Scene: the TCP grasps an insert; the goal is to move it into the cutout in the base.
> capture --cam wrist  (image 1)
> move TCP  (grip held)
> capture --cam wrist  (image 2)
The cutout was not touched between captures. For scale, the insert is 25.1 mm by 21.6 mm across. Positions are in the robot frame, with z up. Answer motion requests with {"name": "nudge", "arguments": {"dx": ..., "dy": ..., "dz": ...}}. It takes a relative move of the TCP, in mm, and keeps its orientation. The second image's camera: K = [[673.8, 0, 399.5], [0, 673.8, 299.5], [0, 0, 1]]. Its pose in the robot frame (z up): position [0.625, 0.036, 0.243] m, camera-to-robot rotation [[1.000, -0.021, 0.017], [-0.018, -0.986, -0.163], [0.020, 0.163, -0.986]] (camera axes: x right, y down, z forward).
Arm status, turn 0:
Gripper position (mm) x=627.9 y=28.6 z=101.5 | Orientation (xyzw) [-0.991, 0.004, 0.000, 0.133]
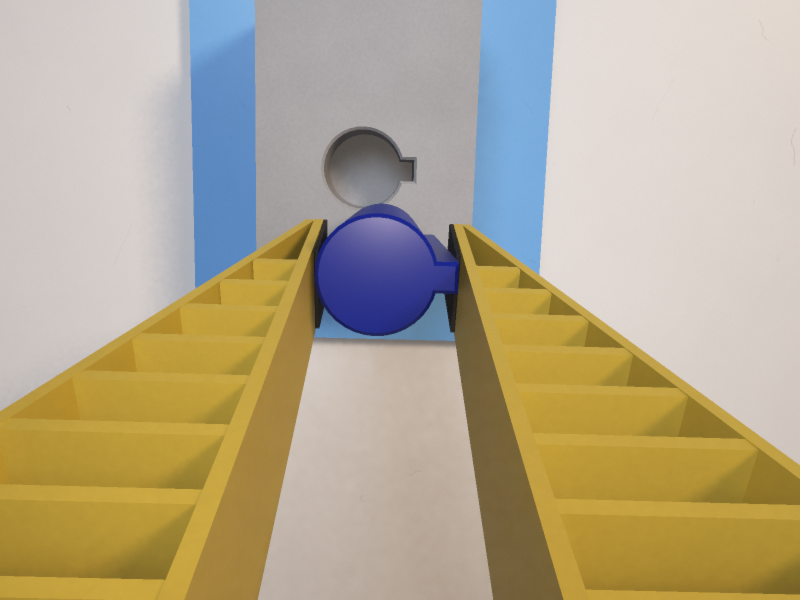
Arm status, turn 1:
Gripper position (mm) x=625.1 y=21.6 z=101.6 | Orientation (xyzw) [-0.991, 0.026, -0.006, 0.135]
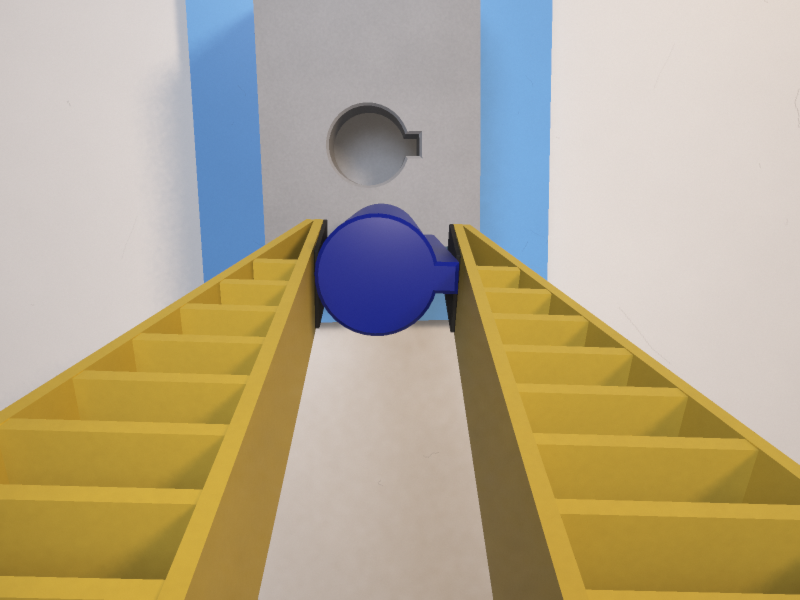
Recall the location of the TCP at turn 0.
x=627.9 y=28.6 z=101.5

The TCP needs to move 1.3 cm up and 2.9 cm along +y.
{"name": "nudge", "arguments": {"dx": 0.0, "dy": 29.0, "dz": 13.0}}
